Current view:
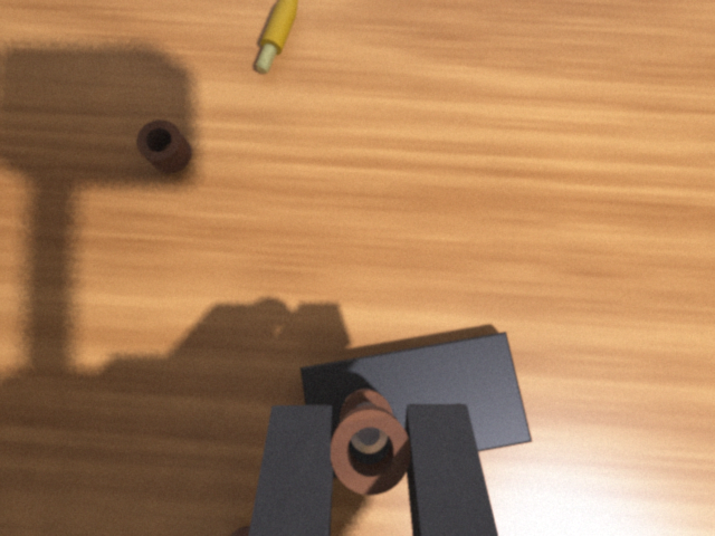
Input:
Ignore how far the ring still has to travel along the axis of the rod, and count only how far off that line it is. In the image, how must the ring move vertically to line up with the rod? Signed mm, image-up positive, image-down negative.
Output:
+1.3 mm

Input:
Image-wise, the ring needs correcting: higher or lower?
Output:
Higher
